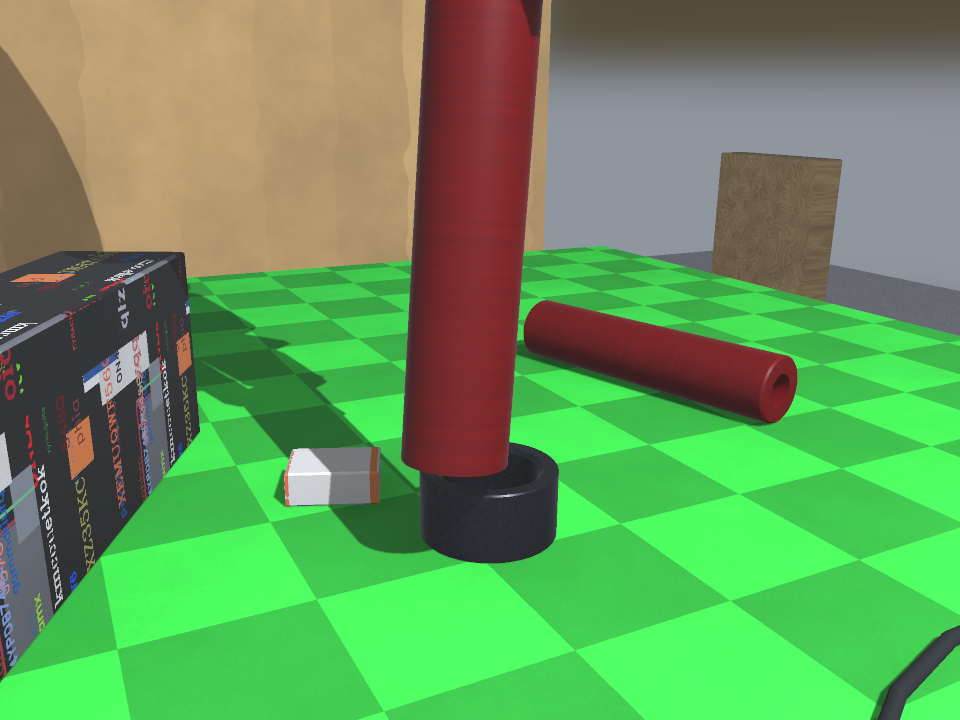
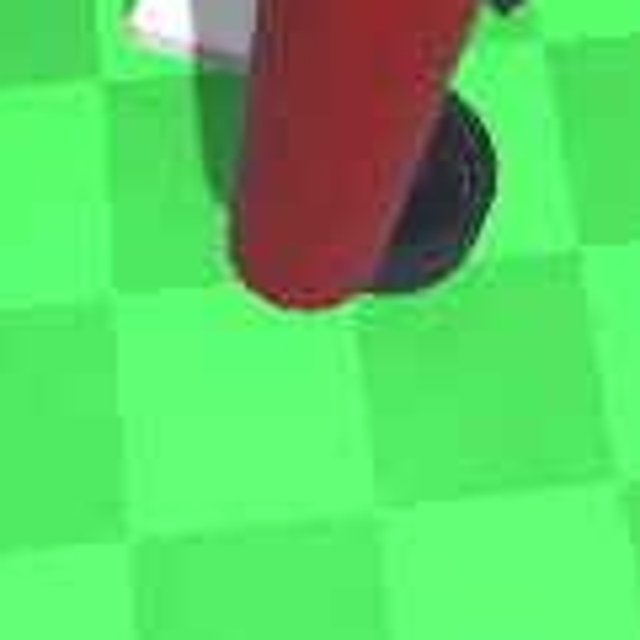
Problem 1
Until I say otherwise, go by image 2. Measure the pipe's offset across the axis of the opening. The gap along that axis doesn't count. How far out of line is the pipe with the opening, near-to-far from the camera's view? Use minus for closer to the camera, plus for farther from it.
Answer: -19 mm
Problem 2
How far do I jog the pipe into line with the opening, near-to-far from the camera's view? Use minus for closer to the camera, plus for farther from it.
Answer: +19 mm
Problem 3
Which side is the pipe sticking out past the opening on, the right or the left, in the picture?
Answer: left
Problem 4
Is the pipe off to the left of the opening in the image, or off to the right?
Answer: It's off to the left.
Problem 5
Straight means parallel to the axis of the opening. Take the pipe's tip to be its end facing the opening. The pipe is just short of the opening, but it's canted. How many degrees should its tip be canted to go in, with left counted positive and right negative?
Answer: -5°
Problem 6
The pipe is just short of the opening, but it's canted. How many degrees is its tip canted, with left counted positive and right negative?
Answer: +5°
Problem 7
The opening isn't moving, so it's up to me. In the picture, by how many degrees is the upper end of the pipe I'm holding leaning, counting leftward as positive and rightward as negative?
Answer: -5°
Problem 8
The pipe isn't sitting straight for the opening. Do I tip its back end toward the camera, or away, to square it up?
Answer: Toward
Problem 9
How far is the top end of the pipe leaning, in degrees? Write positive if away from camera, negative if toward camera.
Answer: +5°
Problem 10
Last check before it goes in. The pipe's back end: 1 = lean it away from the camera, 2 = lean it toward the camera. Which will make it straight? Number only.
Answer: 2
